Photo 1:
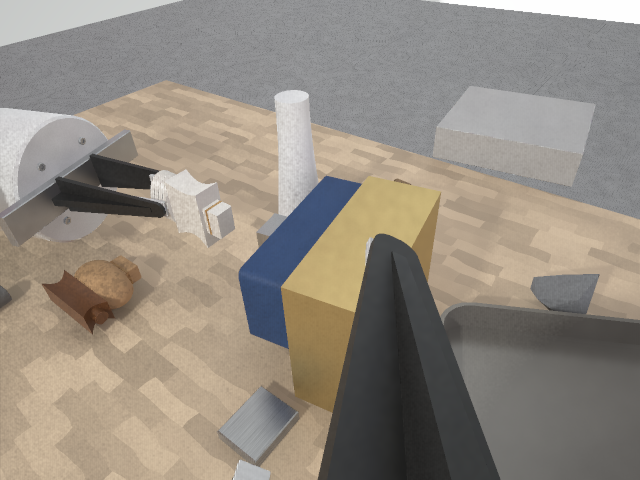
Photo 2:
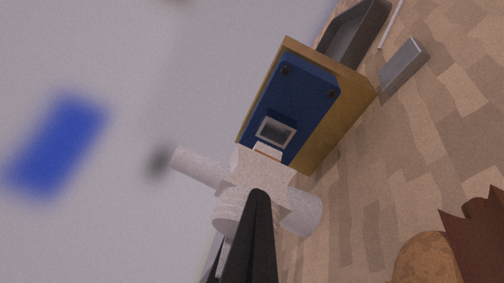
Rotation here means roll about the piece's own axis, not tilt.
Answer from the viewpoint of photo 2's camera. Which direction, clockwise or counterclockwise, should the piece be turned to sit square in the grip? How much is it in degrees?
0°

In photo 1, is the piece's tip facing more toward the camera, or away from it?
Toward

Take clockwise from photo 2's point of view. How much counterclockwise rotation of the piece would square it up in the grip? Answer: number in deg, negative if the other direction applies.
0
